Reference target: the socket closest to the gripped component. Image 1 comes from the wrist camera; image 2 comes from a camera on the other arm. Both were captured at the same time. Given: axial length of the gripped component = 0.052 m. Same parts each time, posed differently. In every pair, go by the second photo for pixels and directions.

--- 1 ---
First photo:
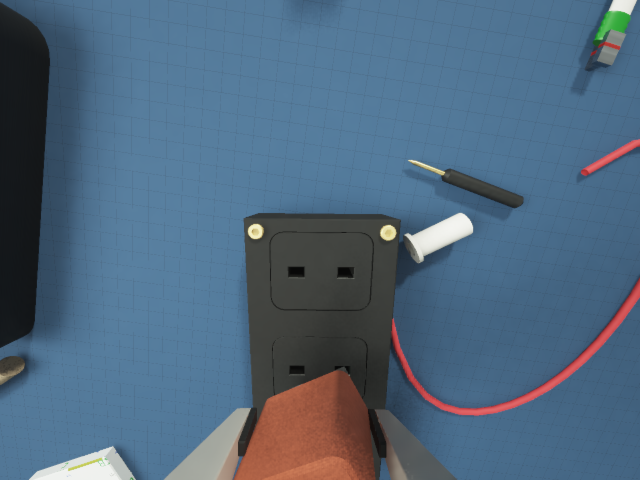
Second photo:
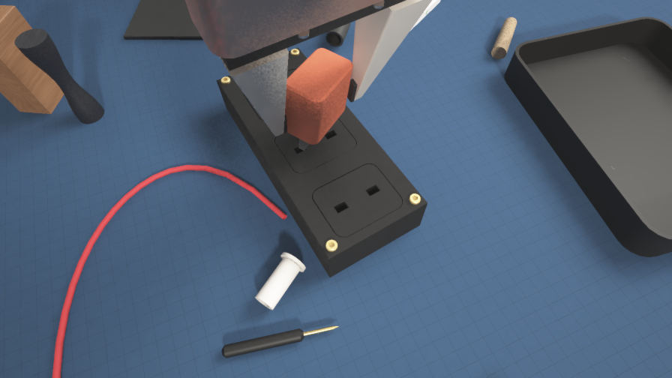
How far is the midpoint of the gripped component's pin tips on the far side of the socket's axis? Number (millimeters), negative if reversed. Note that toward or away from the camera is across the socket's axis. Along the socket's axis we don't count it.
2
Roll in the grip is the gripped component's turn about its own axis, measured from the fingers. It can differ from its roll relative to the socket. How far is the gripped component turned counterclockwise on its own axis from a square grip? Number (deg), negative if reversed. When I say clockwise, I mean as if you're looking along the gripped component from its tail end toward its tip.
29
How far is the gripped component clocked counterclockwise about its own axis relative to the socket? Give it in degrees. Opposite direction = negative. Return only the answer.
30
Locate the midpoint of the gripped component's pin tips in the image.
[313, 135]
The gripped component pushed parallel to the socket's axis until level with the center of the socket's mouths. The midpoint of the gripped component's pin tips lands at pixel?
[313, 138]

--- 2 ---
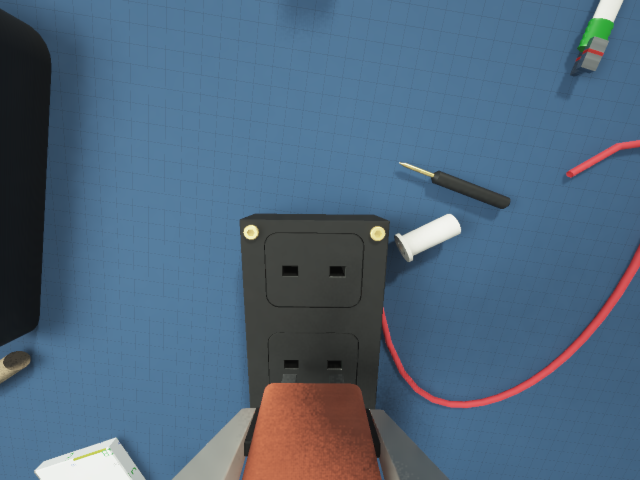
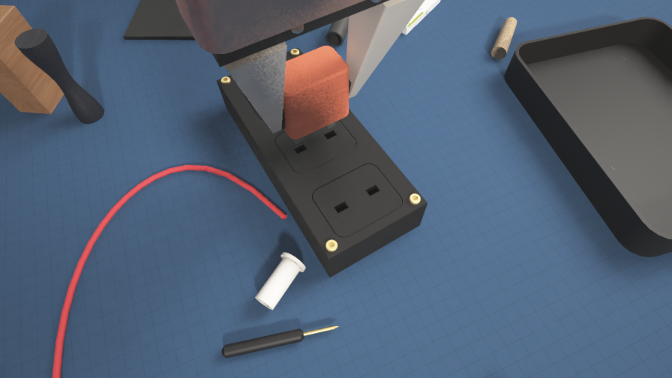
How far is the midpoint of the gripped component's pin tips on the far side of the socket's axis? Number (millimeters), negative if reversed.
0
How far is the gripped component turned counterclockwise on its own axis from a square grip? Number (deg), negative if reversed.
0
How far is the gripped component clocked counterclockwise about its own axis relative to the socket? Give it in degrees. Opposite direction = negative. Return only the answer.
0
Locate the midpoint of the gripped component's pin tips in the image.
[314, 132]
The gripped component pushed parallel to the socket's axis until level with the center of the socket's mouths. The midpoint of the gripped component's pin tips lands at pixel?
[315, 141]

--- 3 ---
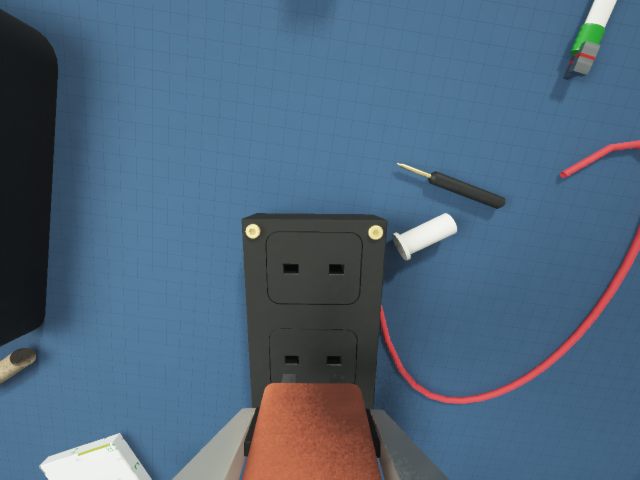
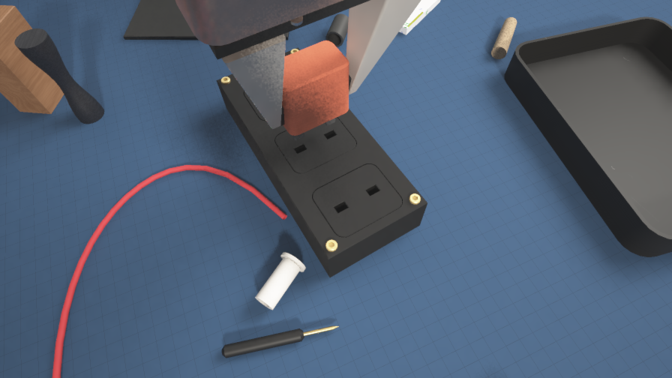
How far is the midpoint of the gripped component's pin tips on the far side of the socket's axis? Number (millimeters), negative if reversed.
0
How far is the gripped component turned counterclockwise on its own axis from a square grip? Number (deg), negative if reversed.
0
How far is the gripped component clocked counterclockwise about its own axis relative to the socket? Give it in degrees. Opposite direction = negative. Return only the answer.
0
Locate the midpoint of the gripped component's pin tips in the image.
[314, 129]
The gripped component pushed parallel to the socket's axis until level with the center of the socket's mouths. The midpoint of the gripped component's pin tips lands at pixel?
[315, 141]

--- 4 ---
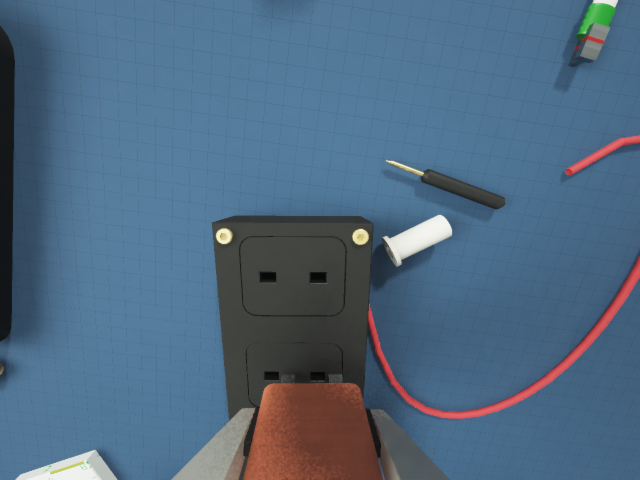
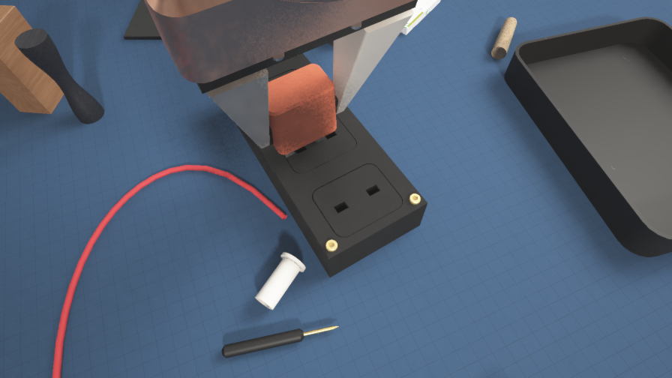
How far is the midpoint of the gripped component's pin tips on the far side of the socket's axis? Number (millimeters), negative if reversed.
-3
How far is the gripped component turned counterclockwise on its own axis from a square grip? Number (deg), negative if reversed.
0
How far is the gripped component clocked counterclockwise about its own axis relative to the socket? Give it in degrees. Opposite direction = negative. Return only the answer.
0
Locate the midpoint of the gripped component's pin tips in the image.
[304, 146]
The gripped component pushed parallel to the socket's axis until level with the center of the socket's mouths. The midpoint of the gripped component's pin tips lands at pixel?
[304, 146]

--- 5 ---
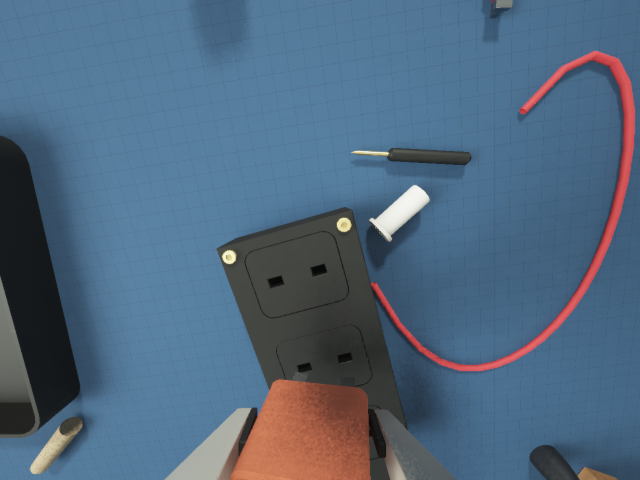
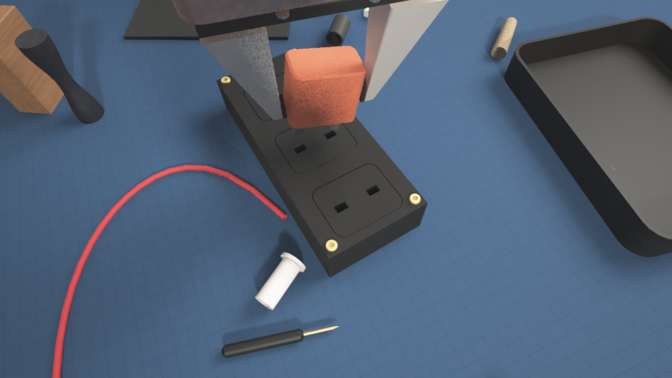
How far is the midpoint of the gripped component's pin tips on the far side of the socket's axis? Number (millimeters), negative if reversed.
-2
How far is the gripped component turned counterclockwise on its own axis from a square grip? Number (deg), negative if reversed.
3
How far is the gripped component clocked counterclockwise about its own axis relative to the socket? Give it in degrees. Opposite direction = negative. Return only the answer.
-13
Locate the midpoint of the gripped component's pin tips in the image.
[315, 130]
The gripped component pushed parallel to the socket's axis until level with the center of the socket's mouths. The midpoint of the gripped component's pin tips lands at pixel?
[316, 143]

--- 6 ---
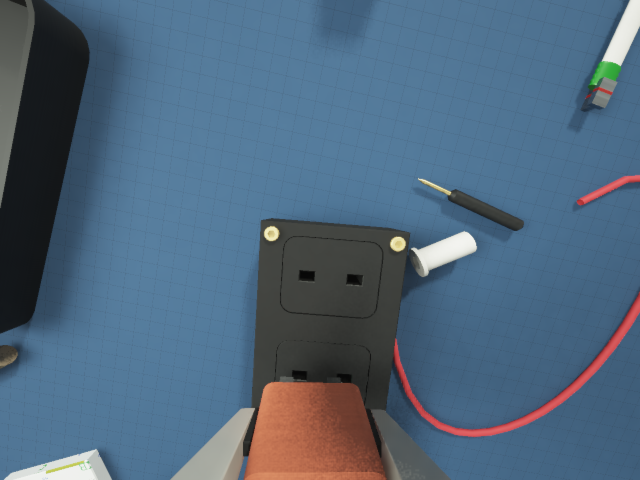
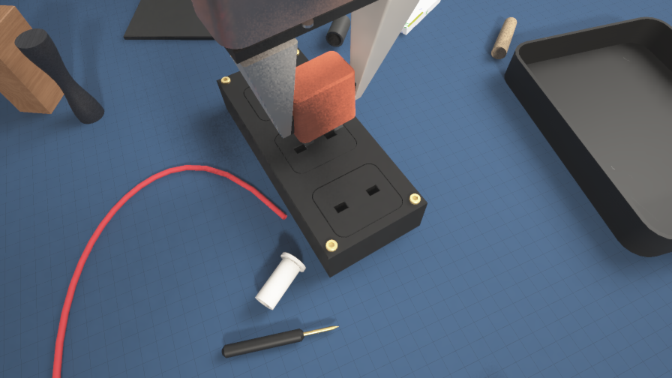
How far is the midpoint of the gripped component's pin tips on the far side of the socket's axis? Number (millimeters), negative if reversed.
2
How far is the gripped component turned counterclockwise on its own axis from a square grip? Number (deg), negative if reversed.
-2
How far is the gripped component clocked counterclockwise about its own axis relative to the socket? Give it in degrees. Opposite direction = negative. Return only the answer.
2
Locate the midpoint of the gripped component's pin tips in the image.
[322, 135]
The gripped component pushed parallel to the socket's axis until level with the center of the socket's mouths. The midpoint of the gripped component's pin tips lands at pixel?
[323, 137]
